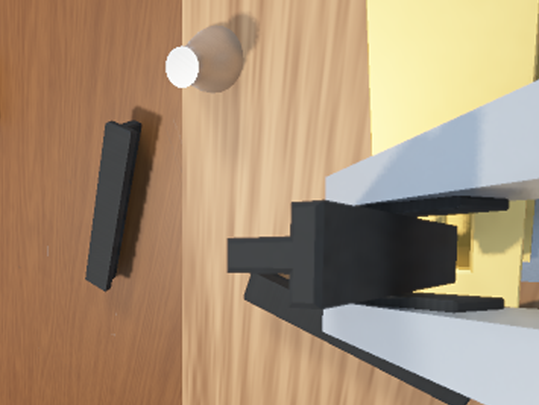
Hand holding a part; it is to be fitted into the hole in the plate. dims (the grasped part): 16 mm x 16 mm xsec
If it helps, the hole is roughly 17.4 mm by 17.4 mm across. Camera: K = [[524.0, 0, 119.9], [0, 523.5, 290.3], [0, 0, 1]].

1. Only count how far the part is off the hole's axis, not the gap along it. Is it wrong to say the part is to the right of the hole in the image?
Yes

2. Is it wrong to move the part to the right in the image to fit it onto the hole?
No

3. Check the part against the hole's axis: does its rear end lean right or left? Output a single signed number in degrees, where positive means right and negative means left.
-11

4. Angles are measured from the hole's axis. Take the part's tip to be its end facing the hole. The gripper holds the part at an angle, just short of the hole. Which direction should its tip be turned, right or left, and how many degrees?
Left, 11 degrees

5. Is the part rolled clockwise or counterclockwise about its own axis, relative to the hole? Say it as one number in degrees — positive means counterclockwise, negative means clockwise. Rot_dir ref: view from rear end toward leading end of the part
3

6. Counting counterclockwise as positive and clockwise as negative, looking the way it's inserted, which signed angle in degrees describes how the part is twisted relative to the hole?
3°

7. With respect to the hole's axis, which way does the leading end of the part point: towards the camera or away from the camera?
away

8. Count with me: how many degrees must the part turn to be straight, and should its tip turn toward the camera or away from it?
18 degrees, toward the camera.
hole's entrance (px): (436,243)
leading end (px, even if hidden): (425,254)
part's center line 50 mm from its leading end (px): (369,254)
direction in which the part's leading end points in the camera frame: [0.68, -0.05, 0.74]
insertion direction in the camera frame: [0.62, -0.41, 0.67]
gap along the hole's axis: 10.9 mm
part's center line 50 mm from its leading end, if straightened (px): (375,333)
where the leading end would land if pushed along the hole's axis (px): (433,241)
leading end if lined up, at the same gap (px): (428,256)
